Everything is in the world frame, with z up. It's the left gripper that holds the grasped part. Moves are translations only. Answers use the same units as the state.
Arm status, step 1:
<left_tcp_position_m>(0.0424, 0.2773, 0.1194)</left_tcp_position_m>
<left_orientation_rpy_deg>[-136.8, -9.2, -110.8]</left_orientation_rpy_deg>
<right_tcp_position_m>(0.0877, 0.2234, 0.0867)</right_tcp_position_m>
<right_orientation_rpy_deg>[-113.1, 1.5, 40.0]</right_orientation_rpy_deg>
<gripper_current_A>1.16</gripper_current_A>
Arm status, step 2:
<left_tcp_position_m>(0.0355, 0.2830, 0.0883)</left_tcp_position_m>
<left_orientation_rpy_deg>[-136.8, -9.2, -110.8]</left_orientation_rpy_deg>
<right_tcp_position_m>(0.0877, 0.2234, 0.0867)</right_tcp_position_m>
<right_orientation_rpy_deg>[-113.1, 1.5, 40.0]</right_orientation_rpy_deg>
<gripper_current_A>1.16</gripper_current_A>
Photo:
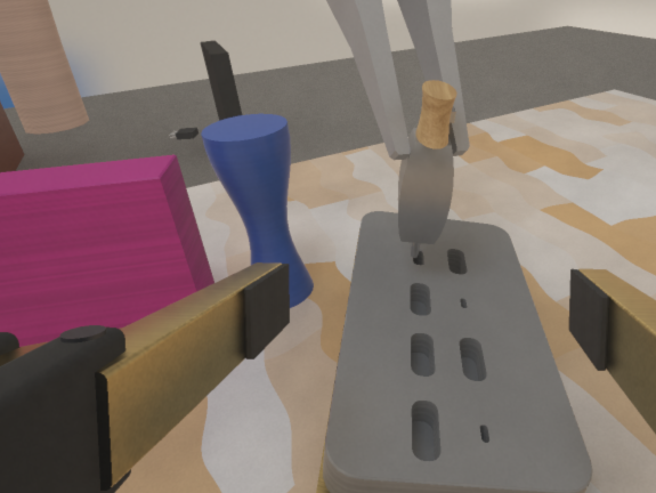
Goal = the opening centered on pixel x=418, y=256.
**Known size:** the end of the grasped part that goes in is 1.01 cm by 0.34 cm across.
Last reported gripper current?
1.16 A
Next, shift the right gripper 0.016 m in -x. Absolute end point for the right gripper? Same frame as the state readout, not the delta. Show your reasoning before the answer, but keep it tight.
Now at (0.0877, 0.2234, 0.0867)
Move by (-0.0160, 0.0000, 0.0000)
x: 0.0877 - 0.0160 = 0.0717
y: 0.2234 + 0.0000 = 0.2234
z: 0.0867 + 0.0000 = 0.0867
=> (0.0717, 0.2234, 0.0867)
